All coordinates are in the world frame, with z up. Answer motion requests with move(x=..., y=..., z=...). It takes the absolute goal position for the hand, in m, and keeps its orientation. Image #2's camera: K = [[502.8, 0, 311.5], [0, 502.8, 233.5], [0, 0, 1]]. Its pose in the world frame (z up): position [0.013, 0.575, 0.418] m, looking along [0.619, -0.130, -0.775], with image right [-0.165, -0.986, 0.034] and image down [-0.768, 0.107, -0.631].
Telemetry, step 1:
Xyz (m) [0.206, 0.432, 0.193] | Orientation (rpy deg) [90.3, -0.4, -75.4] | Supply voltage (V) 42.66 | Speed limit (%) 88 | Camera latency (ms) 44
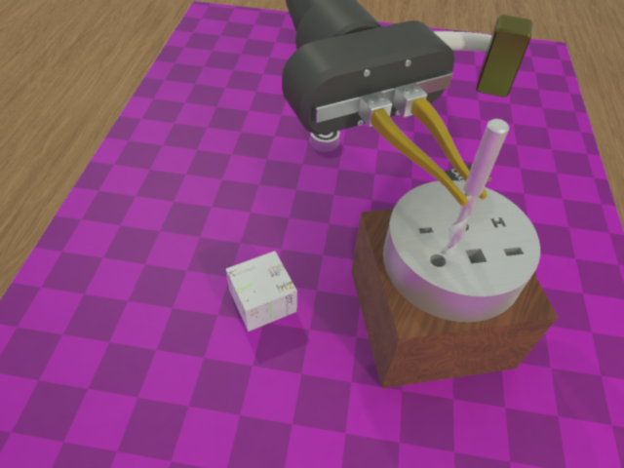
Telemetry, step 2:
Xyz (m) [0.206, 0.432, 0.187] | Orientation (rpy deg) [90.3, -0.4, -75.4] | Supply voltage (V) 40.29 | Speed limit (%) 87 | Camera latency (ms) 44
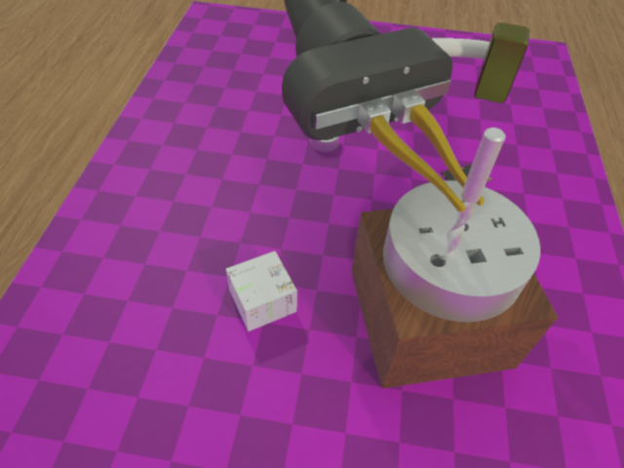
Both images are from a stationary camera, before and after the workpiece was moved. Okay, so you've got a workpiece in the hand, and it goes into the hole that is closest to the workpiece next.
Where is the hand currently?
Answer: [0.206, 0.432, 0.187]
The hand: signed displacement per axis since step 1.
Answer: [0.000, 0.000, -0.006]
